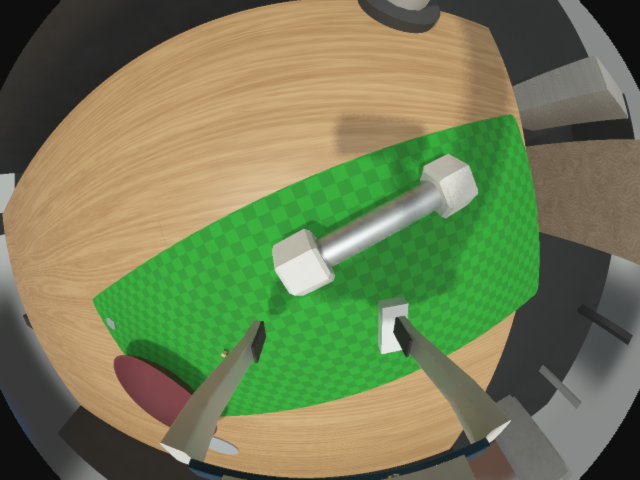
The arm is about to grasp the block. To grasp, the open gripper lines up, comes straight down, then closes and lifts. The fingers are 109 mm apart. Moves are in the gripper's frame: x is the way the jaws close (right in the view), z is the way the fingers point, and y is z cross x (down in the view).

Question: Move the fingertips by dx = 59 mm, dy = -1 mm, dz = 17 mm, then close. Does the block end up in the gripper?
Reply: Yes

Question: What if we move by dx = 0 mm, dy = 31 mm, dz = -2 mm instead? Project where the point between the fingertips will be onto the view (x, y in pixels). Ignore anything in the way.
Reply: [330, 357]
